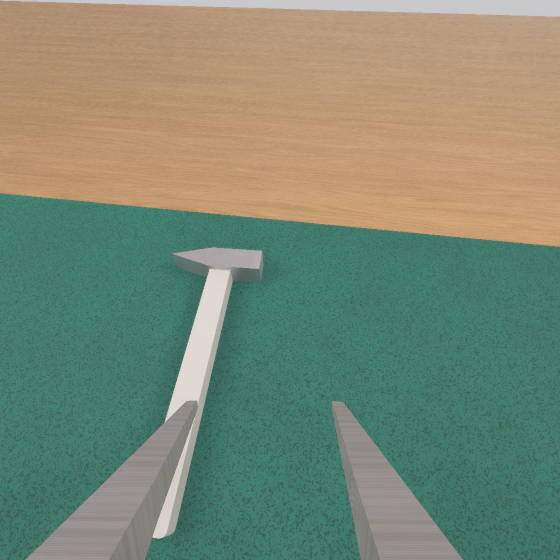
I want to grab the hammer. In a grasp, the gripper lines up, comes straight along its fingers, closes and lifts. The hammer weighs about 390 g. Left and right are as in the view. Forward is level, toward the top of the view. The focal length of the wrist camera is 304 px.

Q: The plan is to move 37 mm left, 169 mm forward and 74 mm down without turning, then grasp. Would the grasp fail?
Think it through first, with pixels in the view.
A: Open fingertips: (204, 249) and (270, 249)
Their height above the table: 31 mm
Way in: clear.
Between the pads: nothing. They close 6 mm to the side of it.
Answer: Yes

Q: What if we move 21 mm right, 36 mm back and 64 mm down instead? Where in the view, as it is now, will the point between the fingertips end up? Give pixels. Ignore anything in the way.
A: (302, 493)

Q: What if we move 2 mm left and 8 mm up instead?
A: (258, 400)

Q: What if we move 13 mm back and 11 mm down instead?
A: (264, 436)

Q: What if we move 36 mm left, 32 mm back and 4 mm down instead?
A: (184, 481)
